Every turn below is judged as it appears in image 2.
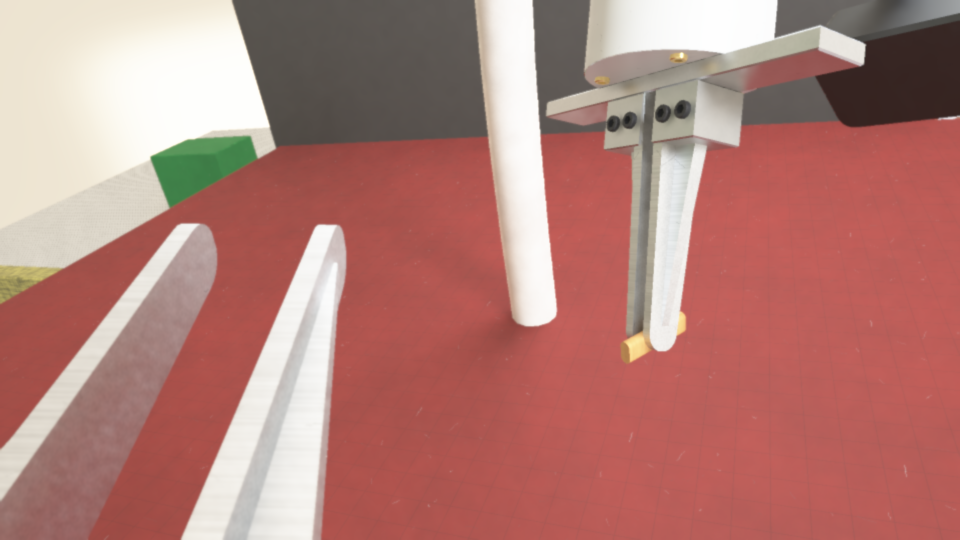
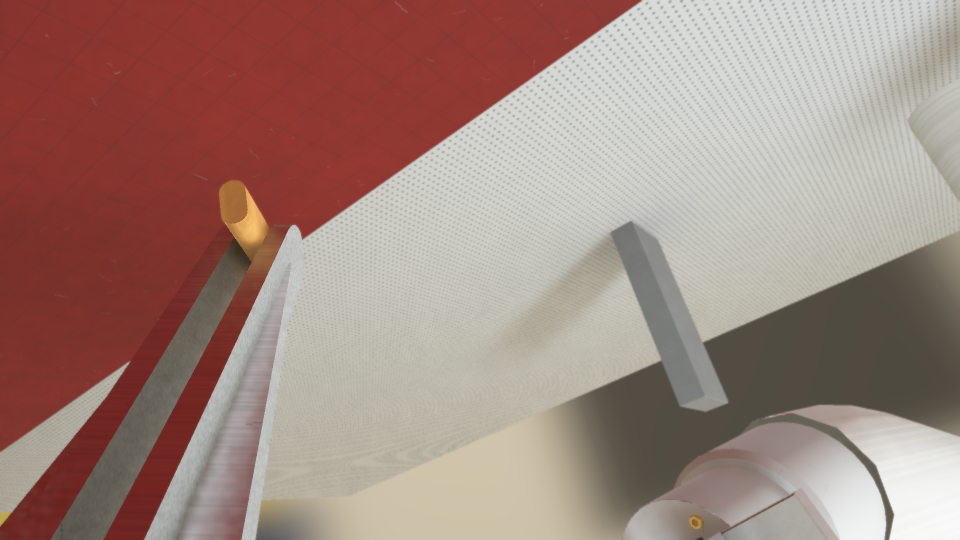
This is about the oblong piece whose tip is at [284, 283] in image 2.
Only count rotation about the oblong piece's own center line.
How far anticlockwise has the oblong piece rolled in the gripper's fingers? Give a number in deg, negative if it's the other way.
+16

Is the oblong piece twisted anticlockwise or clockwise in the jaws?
anticlockwise
